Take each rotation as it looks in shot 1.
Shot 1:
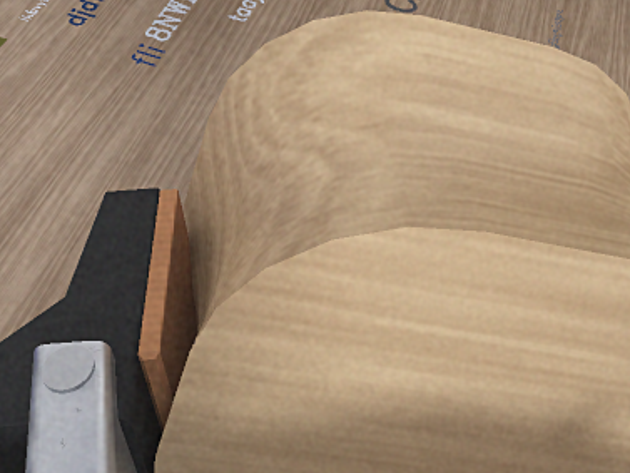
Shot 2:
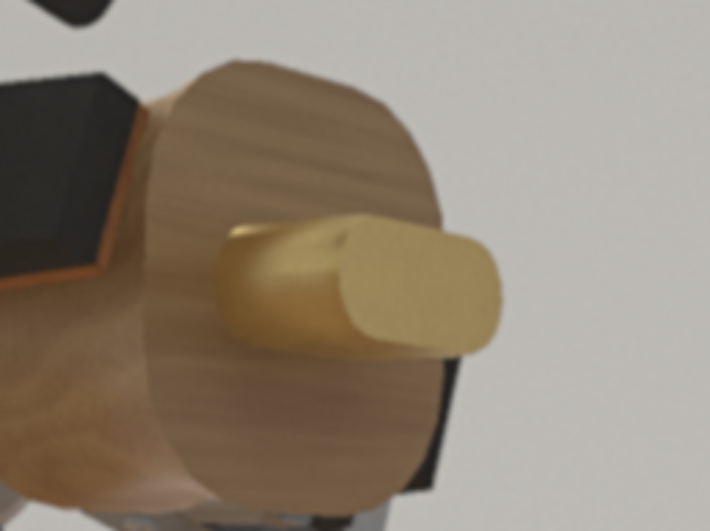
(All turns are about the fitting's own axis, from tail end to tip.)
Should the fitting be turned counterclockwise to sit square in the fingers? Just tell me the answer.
yes
